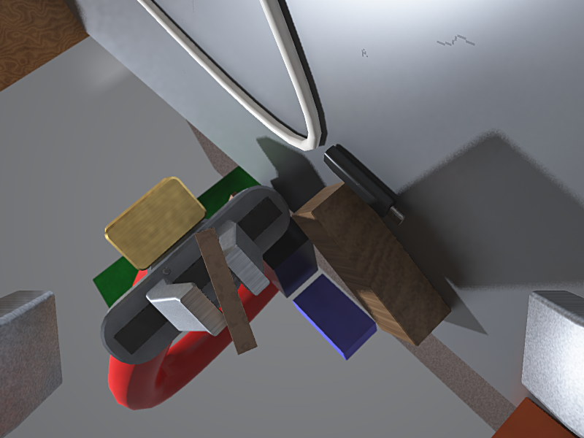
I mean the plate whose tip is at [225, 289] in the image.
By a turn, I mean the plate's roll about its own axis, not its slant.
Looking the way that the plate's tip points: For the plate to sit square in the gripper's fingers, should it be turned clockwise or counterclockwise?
Clockwise
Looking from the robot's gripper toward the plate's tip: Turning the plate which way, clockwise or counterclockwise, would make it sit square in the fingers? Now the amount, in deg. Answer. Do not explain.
Clockwise, 23.1°
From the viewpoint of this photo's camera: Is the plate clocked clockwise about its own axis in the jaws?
Yes
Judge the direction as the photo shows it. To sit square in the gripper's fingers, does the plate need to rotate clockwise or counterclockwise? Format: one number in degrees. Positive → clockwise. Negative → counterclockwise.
-23.1
